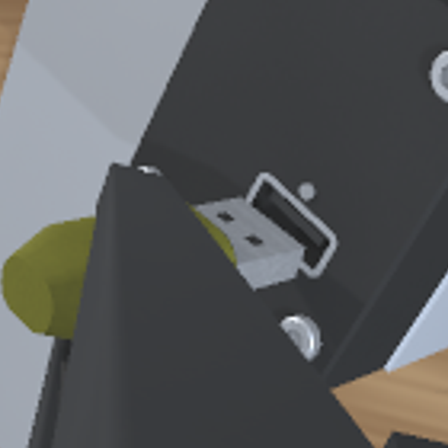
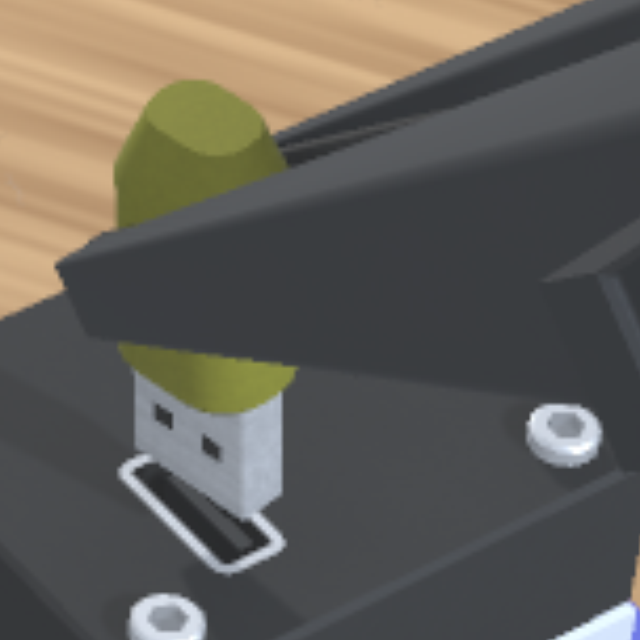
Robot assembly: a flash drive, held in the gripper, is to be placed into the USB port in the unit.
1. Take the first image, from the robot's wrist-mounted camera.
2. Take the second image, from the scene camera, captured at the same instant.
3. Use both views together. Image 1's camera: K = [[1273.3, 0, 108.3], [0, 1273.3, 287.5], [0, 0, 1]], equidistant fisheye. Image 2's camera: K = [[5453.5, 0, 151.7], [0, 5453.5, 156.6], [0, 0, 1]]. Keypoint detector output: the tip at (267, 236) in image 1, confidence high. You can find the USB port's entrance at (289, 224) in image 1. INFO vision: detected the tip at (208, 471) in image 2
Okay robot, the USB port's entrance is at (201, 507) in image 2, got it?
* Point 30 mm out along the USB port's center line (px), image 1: (119, 262)
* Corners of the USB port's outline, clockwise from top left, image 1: (264, 177), (332, 240), (313, 271), (248, 208)
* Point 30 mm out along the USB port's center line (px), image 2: (236, 222)
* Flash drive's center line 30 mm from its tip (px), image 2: (205, 180)
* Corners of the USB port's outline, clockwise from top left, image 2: (128, 471), (178, 448), (275, 543), (224, 567)
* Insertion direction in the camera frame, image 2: [-0.08, 0.75, 0.65]
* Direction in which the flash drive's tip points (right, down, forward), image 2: [0.01, 0.76, 0.65]
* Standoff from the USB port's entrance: 4.9 mm
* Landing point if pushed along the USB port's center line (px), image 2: (203, 515)
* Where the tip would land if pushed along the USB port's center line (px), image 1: (291, 231)
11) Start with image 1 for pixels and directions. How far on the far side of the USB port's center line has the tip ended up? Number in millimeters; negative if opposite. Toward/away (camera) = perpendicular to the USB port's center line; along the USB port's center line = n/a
-0.2
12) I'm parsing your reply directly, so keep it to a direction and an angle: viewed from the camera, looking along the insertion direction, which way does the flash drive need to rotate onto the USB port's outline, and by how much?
clockwise 8°
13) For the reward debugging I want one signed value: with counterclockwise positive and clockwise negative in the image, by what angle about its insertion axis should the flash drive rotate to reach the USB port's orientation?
-8°
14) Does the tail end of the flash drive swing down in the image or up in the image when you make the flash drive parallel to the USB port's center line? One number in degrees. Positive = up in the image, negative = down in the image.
0
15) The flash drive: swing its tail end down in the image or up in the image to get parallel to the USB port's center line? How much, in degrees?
0 degrees
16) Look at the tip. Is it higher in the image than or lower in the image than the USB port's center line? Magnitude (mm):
Lower, 0.9 mm
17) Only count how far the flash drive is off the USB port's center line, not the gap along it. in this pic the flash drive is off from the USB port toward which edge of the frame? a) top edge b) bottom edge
b
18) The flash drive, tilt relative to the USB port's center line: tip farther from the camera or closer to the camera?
Closer
